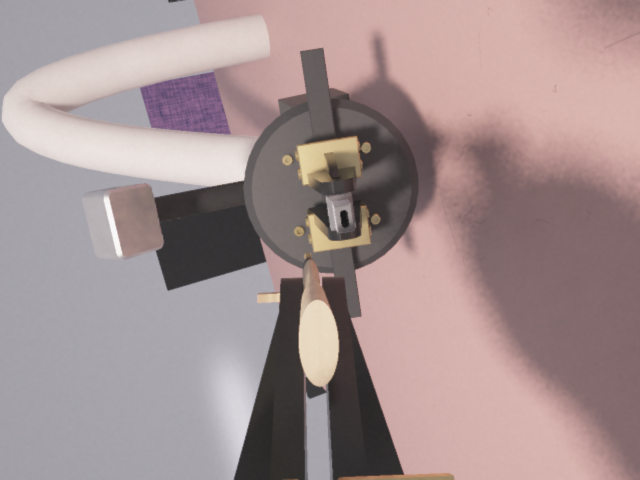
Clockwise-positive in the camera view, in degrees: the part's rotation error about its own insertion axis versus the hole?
6°
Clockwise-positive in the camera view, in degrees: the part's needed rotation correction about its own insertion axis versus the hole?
-6°
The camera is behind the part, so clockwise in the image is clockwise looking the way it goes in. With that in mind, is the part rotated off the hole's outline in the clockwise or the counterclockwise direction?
It's rotated off in the clockwise direction.
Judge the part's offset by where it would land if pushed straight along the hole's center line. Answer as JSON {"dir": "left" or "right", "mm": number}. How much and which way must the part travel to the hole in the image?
{"dir": "right", "mm": 11.5}
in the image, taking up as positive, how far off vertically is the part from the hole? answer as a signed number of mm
-8.9 mm
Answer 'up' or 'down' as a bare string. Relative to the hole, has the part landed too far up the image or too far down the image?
down
